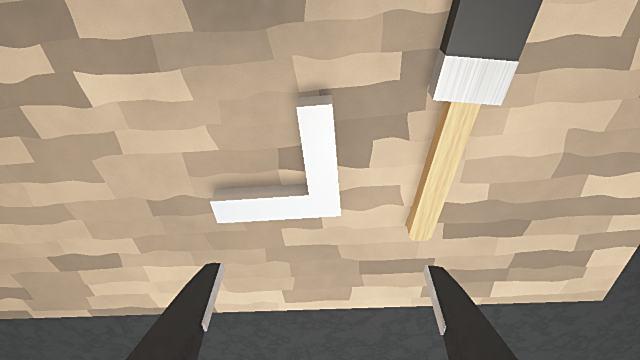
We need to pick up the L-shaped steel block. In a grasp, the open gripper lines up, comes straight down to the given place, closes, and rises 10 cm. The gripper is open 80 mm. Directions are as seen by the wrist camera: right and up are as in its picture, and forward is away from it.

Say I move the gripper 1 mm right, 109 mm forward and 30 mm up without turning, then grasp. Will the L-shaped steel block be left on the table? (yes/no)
no
